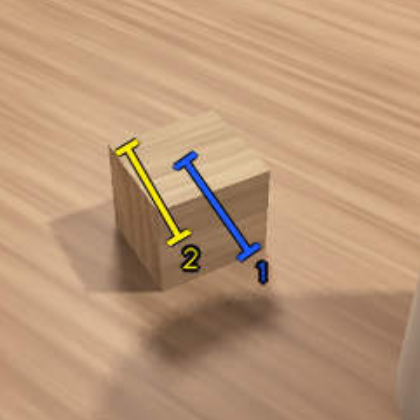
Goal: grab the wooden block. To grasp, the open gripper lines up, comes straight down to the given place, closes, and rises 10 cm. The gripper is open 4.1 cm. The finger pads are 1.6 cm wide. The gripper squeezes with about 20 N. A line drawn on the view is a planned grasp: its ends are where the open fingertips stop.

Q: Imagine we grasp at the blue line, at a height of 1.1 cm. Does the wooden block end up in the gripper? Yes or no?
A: Yes
